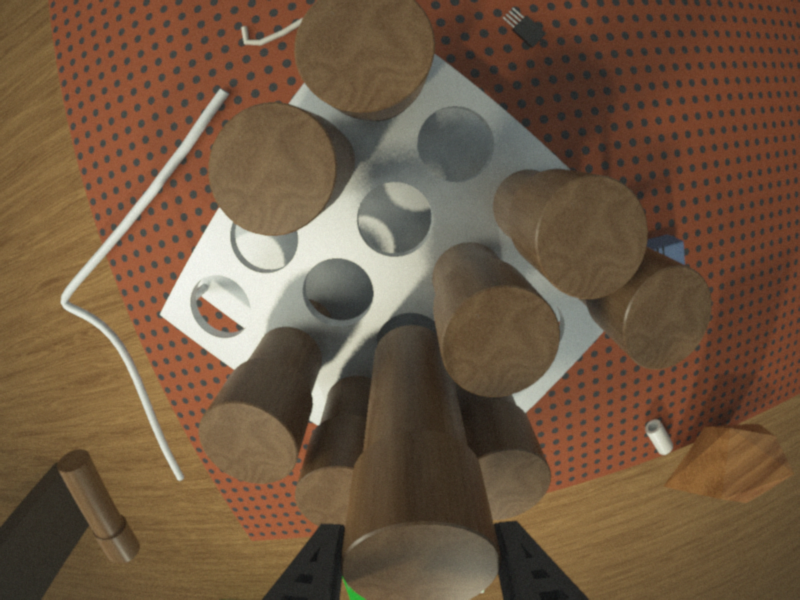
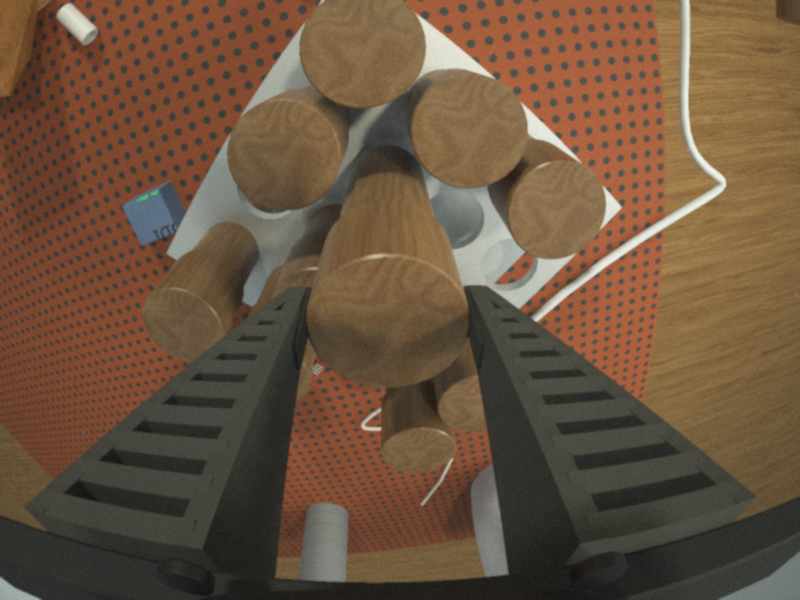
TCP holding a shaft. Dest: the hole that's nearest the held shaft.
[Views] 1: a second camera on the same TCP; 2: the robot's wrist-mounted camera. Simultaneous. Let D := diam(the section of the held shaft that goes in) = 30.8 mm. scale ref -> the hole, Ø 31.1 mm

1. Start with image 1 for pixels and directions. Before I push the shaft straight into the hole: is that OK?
Yes. It's lined up and straight, so guide it straight in.
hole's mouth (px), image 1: (410, 345)
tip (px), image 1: (411, 359)
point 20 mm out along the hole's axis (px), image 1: (411, 366)
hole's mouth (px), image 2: (387, 171)
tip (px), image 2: (387, 179)
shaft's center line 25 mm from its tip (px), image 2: (387, 199)
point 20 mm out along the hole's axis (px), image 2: (387, 184)
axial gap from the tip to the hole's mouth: 13.8 mm
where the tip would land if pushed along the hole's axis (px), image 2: (386, 171)
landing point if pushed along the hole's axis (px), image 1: (410, 345)
